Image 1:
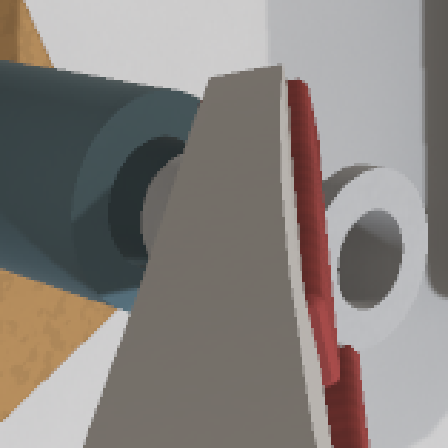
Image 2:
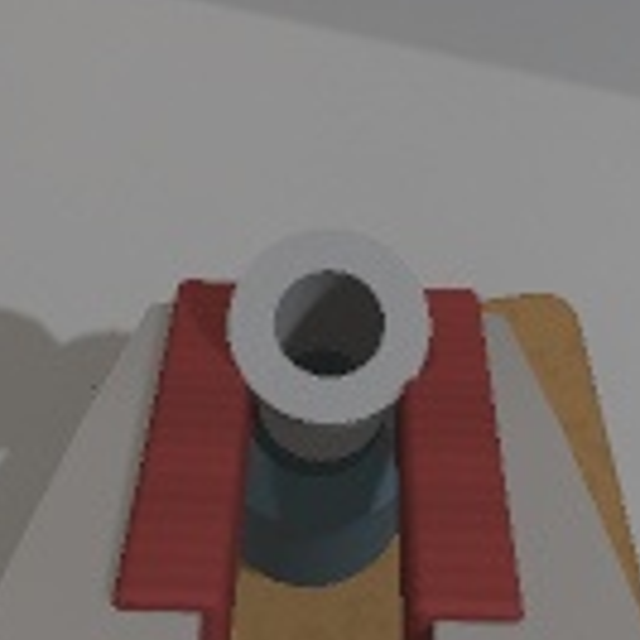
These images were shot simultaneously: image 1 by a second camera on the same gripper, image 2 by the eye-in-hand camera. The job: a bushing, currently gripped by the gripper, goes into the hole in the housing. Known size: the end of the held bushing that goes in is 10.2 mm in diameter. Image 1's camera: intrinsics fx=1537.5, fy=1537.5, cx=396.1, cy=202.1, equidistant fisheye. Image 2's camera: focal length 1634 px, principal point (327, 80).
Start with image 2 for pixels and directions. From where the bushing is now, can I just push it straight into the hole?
Yes. It's lined up and straight, so guide it straight in.
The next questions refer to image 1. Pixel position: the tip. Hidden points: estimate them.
(187, 213)
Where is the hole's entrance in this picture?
(159, 202)
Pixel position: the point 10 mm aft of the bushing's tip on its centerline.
(274, 235)
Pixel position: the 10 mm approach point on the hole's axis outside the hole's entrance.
(244, 224)
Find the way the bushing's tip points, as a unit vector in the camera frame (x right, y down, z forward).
[-0.78, -0.17, 0.61]
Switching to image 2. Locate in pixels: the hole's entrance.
(316, 407)
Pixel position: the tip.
(322, 396)
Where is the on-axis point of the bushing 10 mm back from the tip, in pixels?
(325, 362)
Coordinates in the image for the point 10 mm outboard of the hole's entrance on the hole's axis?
(318, 374)
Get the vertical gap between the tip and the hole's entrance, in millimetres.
3.1
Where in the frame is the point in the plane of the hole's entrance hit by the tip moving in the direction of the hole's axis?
(321, 405)
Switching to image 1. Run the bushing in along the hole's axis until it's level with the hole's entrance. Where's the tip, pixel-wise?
(161, 206)
